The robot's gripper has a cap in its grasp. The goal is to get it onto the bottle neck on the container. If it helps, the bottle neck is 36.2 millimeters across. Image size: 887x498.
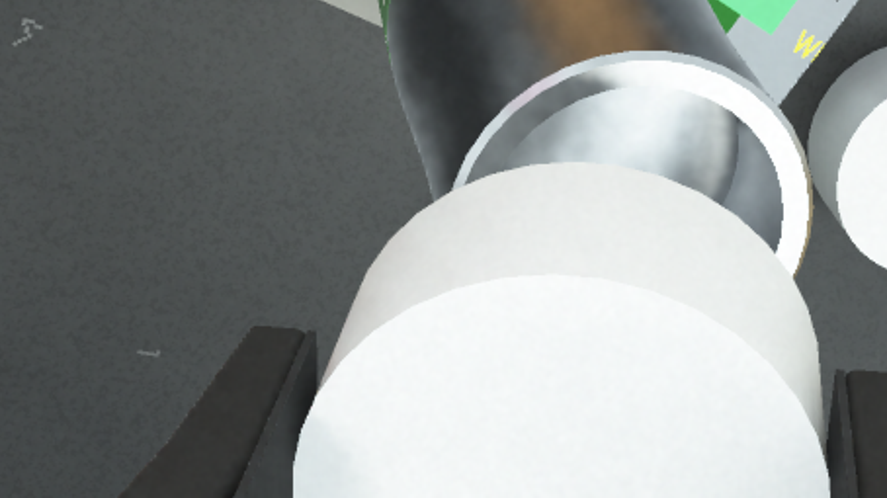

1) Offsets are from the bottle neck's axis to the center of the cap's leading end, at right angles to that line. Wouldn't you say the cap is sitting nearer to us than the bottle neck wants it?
No
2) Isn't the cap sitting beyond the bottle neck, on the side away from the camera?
Yes
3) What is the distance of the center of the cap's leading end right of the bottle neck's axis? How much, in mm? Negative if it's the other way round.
-9
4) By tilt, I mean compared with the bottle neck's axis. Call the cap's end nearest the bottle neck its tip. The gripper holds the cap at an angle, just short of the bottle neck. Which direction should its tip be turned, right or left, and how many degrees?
Left, 14 degrees
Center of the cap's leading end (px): [582, 374]
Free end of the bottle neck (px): [635, 229]
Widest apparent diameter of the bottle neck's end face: 363 px
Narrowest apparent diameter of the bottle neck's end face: 317 px
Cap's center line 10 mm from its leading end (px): [571, 443]
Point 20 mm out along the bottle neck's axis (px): [682, 333]
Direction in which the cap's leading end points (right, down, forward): [0.02, -0.36, 0.93]
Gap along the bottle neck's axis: 17 mm
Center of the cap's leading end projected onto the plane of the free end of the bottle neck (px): [551, 282]
